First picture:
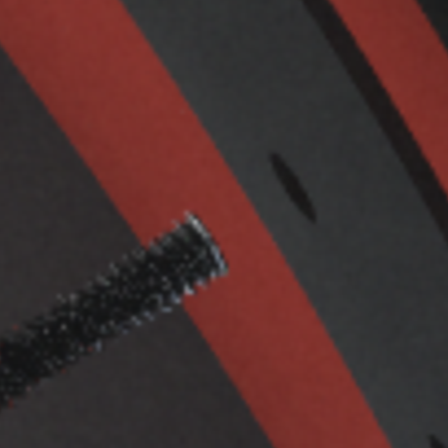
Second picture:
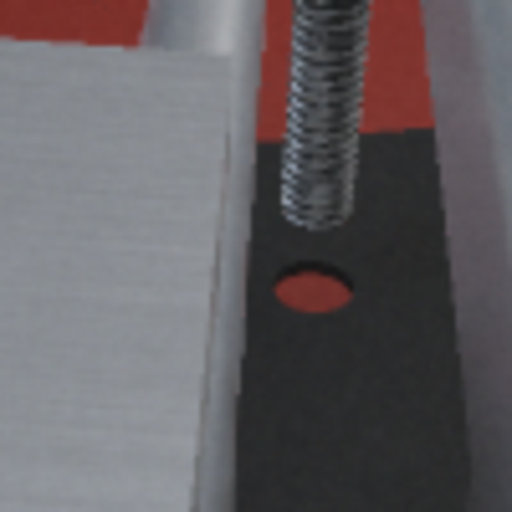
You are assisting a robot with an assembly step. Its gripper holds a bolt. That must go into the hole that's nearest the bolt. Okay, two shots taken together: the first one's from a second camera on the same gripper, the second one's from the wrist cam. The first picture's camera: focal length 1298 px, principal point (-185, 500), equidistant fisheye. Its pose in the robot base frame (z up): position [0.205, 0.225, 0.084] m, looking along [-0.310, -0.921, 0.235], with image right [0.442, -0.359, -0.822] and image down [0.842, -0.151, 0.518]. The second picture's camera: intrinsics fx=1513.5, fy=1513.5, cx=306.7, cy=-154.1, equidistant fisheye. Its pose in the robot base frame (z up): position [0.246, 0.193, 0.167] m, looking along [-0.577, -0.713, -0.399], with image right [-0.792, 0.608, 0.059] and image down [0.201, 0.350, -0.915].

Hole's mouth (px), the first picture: (293, 187)
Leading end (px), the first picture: (211, 242)
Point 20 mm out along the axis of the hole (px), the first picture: (138, 284)
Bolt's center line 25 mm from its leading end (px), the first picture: (15, 365)
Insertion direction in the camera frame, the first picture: [0.82, -0.52, -0.24]
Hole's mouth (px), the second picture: (313, 286)
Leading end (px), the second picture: (316, 210)
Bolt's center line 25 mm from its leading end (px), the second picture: (331, 12)
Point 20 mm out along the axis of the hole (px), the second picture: (324, 142)
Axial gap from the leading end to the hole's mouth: 10.9 mm
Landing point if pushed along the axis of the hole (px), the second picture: (310, 285)
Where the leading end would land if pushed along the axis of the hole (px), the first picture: (294, 189)
